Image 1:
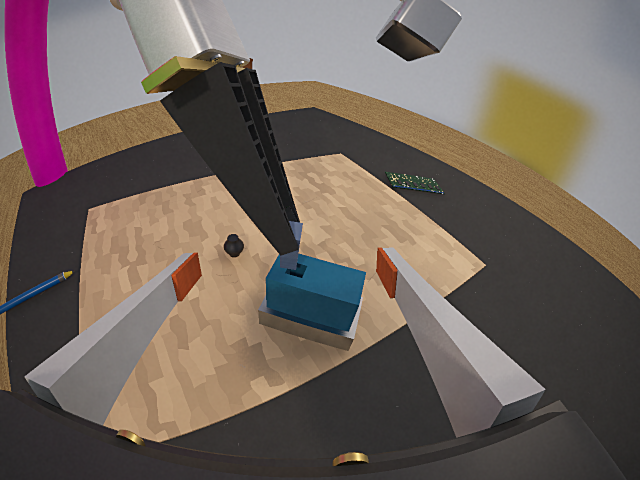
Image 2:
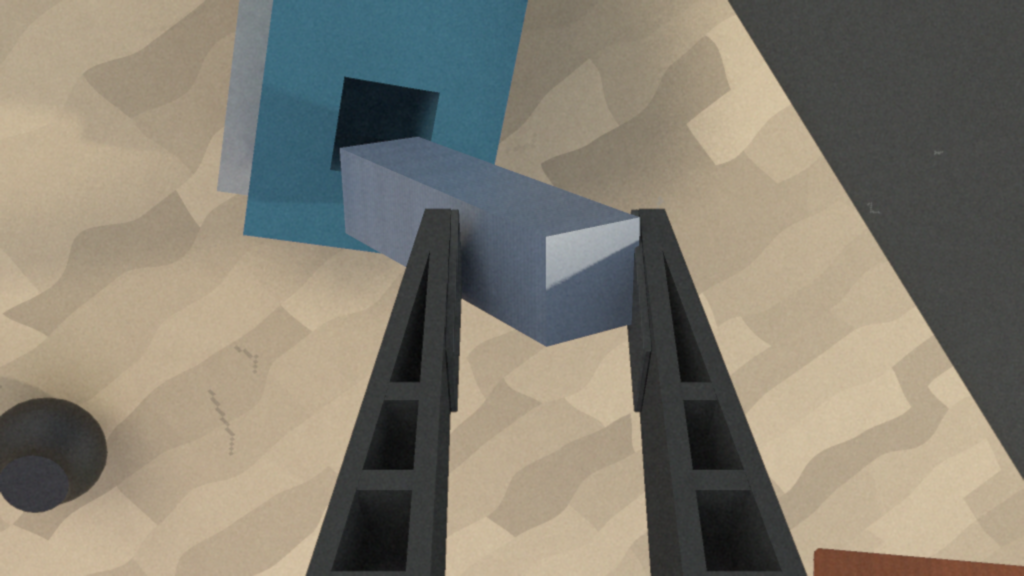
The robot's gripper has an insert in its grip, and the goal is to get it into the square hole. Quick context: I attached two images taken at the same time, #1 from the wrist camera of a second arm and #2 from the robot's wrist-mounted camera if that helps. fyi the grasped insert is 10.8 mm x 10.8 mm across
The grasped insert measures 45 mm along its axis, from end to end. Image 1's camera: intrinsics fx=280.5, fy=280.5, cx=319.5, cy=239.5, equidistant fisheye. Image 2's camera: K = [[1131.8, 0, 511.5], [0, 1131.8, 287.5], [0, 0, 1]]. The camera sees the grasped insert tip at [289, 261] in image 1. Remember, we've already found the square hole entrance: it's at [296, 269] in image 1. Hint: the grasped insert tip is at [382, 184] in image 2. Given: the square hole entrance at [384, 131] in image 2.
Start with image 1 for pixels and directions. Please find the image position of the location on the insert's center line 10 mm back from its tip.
[289, 255]

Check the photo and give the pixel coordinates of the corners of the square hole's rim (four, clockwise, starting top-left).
[290, 261], [307, 265], [302, 278], [284, 273]

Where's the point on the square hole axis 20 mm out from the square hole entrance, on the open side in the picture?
[298, 248]

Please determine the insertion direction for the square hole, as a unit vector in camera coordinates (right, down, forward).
[-0.12, 0.75, 0.65]

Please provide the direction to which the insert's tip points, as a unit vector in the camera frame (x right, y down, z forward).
[-0.13, 0.44, 0.89]

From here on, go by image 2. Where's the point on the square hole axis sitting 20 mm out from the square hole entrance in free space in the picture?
[397, 173]

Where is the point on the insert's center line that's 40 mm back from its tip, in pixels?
[565, 268]

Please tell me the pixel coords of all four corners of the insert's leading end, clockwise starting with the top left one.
[339, 148], [418, 136], [421, 218], [345, 233]

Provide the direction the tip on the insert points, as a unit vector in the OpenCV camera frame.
[-0.54, -0.28, 0.79]

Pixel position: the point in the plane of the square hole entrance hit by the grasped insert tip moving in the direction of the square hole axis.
[378, 171]

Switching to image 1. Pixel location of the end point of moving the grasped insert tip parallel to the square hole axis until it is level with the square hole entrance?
[288, 267]

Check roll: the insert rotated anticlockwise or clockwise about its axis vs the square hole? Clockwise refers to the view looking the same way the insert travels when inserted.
anticlockwise

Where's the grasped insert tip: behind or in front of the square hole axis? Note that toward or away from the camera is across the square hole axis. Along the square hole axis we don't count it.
behind

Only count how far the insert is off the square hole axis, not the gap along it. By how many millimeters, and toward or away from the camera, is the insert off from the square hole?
1.3 mm away from the camera.

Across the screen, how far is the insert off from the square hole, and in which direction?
5.2 mm to the left

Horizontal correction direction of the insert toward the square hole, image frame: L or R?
R

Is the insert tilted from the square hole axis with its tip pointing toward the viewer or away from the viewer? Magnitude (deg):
away, 23°

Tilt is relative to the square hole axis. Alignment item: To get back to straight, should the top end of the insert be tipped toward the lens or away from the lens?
The top end should be tipped 23° away from the lens.
